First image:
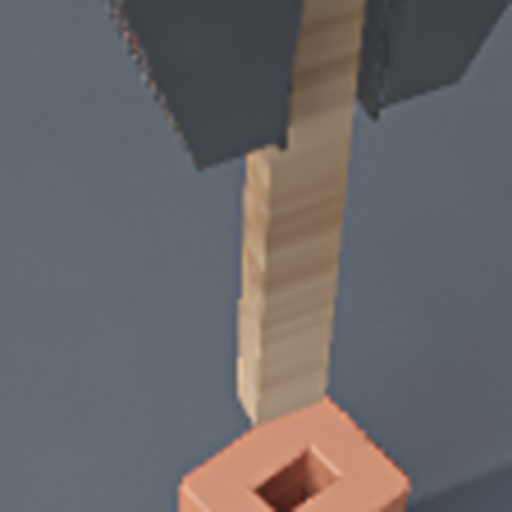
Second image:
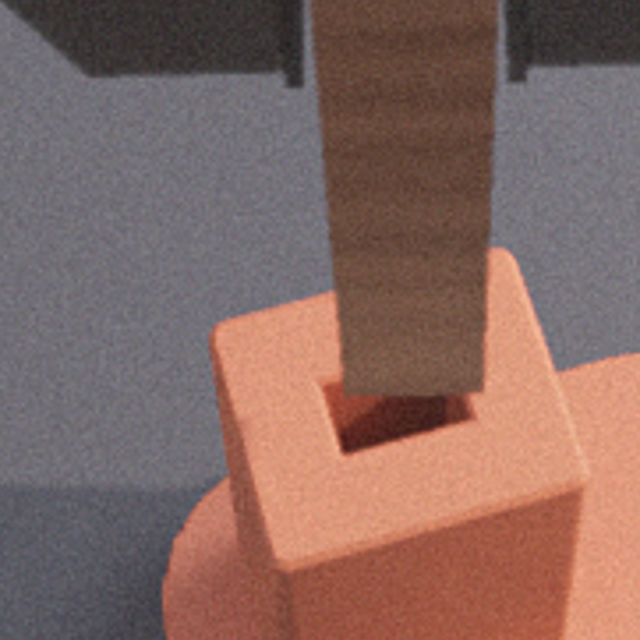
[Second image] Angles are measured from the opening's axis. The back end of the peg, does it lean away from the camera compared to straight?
No

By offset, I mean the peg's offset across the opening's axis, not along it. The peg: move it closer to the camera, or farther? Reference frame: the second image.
Farther

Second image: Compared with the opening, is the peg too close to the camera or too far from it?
Too close

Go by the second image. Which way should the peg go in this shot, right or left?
It should go left.

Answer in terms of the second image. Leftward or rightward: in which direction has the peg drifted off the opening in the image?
Rightward

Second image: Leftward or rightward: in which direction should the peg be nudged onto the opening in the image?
Leftward

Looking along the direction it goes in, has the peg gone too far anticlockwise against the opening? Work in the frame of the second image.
No

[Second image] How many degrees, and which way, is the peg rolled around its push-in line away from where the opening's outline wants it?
15° clockwise.

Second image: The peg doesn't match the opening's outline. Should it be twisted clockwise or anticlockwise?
anticlockwise
